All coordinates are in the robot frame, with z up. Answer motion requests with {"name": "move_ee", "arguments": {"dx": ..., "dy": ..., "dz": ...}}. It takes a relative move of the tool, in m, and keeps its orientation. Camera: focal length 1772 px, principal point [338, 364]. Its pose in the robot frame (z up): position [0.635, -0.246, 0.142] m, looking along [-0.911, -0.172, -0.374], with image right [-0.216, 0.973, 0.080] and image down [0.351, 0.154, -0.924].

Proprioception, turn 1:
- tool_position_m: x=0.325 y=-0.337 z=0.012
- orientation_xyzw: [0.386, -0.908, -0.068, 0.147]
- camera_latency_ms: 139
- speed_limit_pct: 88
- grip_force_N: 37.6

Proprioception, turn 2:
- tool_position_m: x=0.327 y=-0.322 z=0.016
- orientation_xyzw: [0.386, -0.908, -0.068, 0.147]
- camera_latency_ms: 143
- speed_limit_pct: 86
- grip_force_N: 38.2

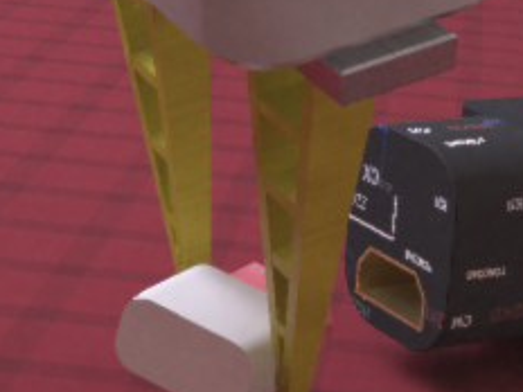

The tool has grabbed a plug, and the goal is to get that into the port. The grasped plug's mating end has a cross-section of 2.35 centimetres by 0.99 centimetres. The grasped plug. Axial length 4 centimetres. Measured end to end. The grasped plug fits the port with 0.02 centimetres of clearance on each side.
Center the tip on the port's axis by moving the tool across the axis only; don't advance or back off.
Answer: {"name": "move_ee", "arguments": {"dx": 0.000, "dy": 0.000, "dz": 0.000}}
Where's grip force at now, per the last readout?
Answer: 38.2 N
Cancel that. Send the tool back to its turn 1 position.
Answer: {"name": "move_ee", "arguments": {"dx": -0.002, "dy": -0.015, "dz": -0.004}}
